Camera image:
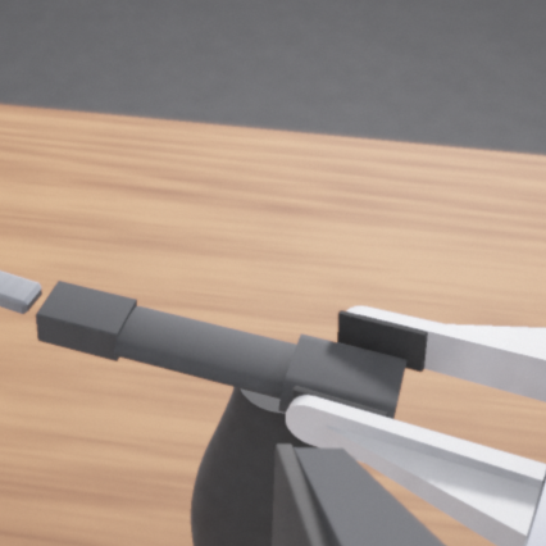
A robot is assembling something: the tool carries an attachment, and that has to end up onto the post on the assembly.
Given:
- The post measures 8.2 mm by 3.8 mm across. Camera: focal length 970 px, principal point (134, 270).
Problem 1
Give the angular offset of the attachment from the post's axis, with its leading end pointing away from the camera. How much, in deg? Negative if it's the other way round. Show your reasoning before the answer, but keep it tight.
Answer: Leading end at (47, 310)
50 mm back along its center line: (273, 367)
If it were straight, that would be at (268, 382)
The difference has a component of 1.5 px away from the camera
At about 0.77 px/mm, that's 1.5 / 0.77 = 1.9 mm
Its rear end leans asin(1.9 / 50) = 2° that way, so its leading end points toward the camera
=> -2

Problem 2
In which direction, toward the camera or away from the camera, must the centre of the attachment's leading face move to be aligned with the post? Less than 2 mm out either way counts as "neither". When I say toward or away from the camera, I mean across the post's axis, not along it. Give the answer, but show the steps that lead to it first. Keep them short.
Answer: Leading end at (47, 310), post at (34, 299)
Gap along the axis ≈ 4.1 mm
Pushed straight on, it lands at (31, 304)
Its miss has a component of 1.8 px toward the camera
Scale that way ≈ 1.82 px/mm
Offset = 1.8 / 1.82 = 1.0 mm
=> neither

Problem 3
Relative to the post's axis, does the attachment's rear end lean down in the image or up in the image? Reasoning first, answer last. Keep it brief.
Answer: Leading end at (47, 310)
50 mm back along its center line: (273, 367)
If it were straight, that would be at (268, 382)
The difference has a component of 16.0 px up in the image
At about 4.98 px/mm, that's 16.0 / 4.98 = 3.2 mm
Its rear end leans asin(3.2 / 50) = 4° that way, so its leading end points down in the image
=> up

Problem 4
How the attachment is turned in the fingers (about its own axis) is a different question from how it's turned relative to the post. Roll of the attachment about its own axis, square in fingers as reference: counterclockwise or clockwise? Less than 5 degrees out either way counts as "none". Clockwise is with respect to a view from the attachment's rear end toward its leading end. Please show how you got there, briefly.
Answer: Across its leading end, its midline runs from (46, 296) to (49, 323)
Square in the fingers, that would run from (46, 296) to (49, 323)
So it's rolled about 0°
=> none
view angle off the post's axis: 67 degrees
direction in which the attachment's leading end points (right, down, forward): [-0.94, -0.22, 0.27]
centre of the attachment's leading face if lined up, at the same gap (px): (51, 305)
